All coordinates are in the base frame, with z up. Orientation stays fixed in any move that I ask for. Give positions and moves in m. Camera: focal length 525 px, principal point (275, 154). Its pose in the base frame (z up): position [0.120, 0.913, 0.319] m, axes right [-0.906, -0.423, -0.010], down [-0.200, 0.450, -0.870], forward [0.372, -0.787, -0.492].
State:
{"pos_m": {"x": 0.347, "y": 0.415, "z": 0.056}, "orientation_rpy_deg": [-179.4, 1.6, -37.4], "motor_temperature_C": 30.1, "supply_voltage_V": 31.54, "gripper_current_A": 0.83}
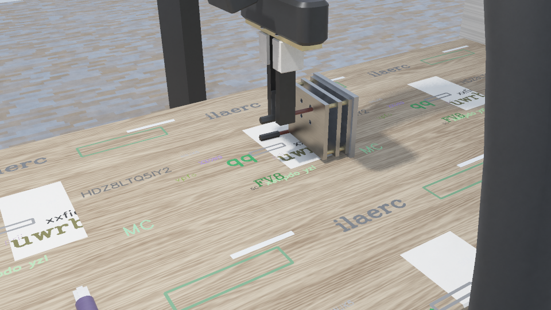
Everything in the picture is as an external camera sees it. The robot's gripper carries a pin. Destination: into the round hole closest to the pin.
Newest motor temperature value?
30.1 C
